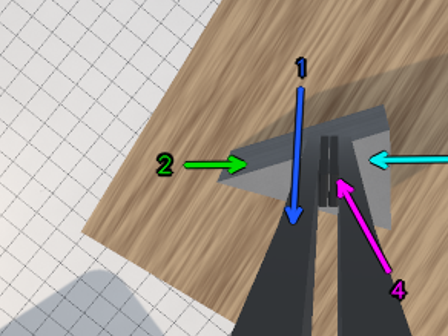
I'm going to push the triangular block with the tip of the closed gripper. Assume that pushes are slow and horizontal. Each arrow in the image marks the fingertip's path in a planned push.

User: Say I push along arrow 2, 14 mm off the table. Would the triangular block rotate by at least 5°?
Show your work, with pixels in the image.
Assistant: The push goes from [186, 165] to [243, 164].
In the image, it goes mostly right.
The center of mass is at [332, 164].
The push's line passes through the center of mass.
Pushing right, through the center of mass, slides it with almost no turn.
Answer: No.
